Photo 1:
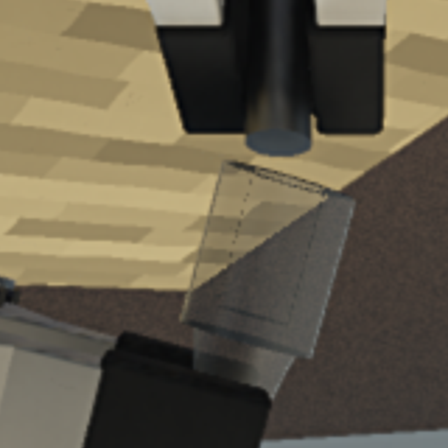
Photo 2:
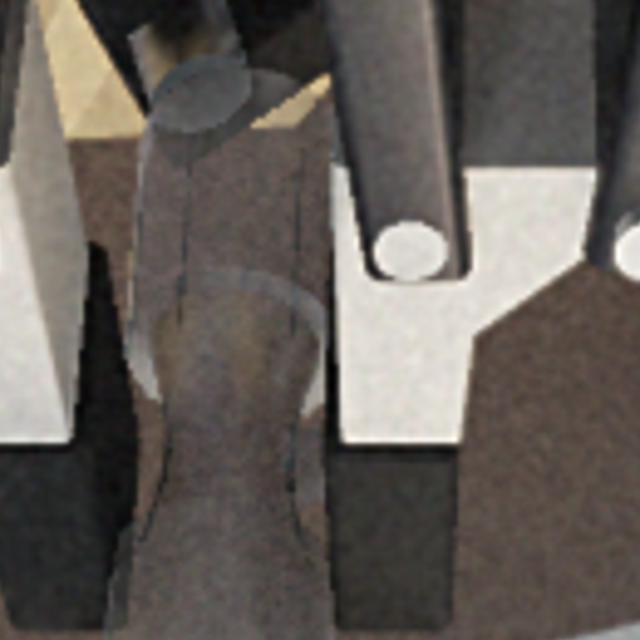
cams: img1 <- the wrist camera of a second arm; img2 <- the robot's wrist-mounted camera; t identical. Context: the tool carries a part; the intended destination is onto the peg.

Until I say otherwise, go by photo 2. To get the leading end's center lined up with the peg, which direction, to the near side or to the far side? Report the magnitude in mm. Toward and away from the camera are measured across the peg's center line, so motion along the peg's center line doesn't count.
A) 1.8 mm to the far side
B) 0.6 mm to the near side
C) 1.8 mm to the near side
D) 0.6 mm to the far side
C

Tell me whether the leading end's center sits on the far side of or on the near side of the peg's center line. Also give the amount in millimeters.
far side, 1.8 mm
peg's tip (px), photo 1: [278, 143]
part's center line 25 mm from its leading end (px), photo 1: [242, 353]

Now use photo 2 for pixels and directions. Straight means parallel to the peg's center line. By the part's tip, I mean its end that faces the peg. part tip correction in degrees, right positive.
-16

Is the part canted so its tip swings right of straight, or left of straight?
Right
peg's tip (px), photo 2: [201, 93]
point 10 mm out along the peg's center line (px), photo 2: [233, 188]
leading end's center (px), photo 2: [246, 157]

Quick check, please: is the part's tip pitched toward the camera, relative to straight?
No

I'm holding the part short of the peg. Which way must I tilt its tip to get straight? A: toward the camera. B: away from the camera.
A
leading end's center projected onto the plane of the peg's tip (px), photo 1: [290, 137]
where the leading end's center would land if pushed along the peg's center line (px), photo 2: [226, 98]
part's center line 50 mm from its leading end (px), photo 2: [220, 614]
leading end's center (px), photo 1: [289, 180]
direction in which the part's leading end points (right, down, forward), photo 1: [0.27, -0.95, -0.14]
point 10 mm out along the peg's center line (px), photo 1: [276, 211]
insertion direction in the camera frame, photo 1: [0.02, -0.99, 0.14]
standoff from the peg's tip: 6.2 mm

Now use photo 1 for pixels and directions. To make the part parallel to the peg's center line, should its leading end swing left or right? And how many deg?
left, 14°
